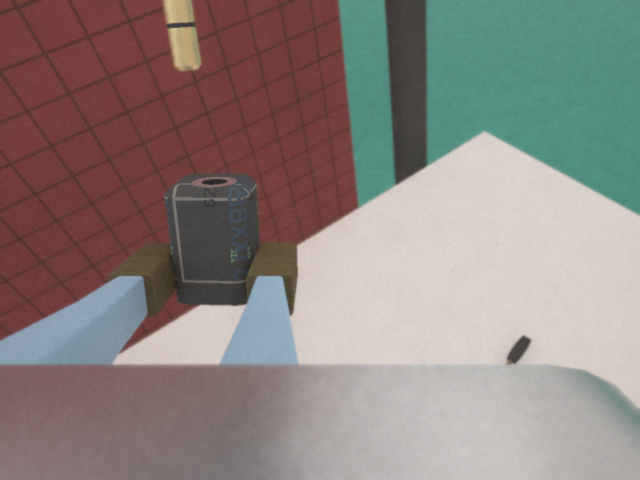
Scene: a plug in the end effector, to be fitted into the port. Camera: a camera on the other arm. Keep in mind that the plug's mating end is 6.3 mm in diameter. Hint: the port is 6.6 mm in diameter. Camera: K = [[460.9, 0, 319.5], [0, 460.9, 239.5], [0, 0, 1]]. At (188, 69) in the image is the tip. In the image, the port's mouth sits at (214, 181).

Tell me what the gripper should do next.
Swing the plug's tail end 4° right and 3° away from the camera, pivoting on its tip. Shift the plug 0.38 cm right and 0.23 cm toward the camera. Then slide it straight in.
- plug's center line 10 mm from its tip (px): (180, 22)
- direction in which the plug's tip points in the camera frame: [0.06, 0.91, 0.42]
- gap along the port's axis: 2.69 cm
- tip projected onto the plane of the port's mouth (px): (199, 180)
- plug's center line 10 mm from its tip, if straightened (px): (183, 23)
